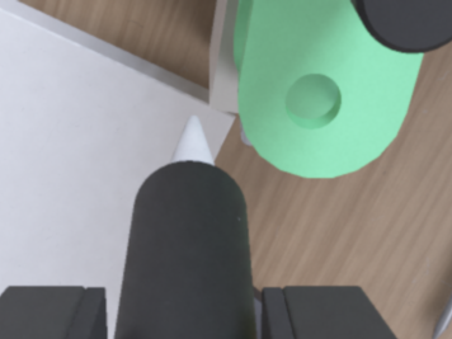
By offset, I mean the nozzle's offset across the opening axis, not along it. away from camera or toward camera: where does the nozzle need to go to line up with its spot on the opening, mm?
away from camera, 9.2 mm

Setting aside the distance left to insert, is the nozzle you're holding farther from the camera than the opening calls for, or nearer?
Nearer

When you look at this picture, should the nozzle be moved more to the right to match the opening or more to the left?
right

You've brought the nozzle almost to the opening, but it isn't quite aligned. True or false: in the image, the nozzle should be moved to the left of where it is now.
False

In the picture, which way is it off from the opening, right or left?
left
